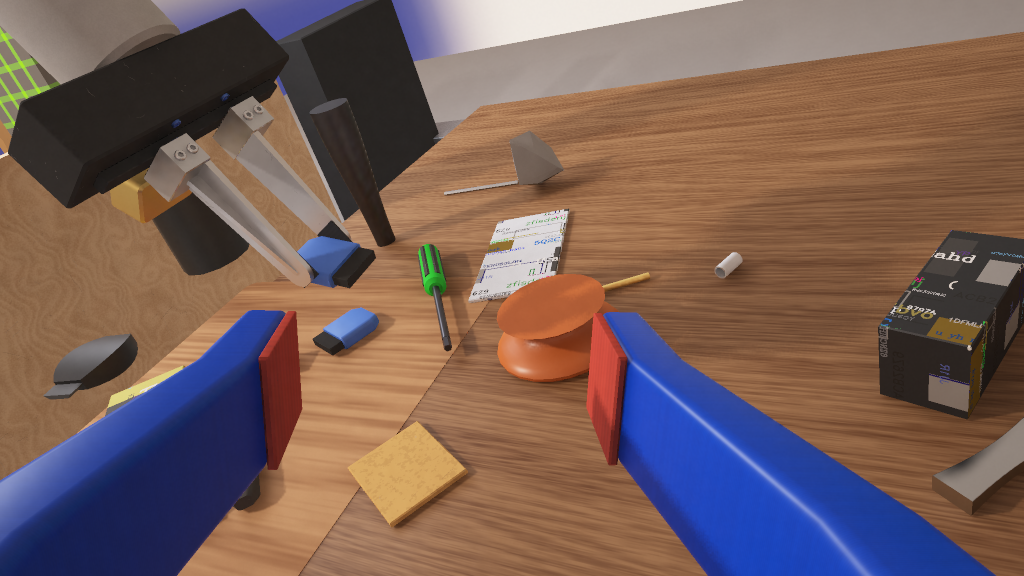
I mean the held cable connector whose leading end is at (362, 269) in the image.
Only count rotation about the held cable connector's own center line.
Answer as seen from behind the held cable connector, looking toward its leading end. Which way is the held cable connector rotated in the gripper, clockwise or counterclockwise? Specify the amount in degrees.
Clockwise, 5°

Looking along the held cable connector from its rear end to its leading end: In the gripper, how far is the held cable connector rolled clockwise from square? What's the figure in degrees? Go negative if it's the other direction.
5

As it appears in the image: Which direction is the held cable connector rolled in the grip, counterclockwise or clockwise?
Counterclockwise
